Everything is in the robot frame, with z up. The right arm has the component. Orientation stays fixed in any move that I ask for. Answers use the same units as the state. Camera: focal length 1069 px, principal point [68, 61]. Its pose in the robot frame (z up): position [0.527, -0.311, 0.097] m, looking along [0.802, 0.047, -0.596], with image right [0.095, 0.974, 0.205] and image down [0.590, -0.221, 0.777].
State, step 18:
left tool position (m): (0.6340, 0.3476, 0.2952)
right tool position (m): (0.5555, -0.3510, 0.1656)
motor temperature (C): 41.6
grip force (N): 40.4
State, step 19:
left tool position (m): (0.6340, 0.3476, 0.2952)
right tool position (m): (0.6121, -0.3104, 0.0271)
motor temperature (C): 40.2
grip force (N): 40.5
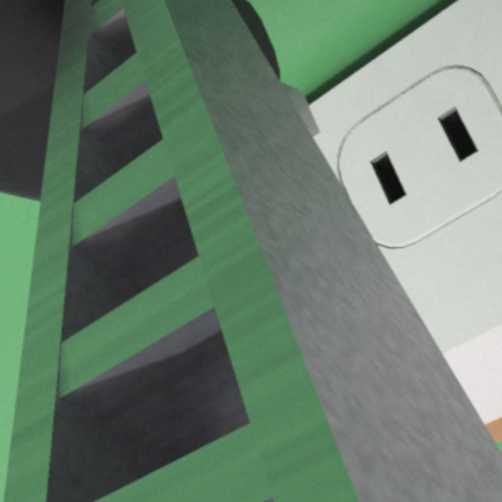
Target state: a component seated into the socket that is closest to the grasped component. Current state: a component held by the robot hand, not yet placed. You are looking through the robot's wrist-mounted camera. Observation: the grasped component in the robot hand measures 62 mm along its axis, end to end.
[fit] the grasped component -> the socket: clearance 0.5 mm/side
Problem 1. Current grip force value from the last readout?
40.5 N
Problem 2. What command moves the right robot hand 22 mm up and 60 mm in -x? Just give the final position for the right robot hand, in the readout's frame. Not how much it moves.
(0.5521, -0.3104, 0.0491)
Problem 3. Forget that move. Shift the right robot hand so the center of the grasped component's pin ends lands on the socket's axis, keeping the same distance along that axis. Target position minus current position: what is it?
(-0.0024, 0.0026, -0.0054)
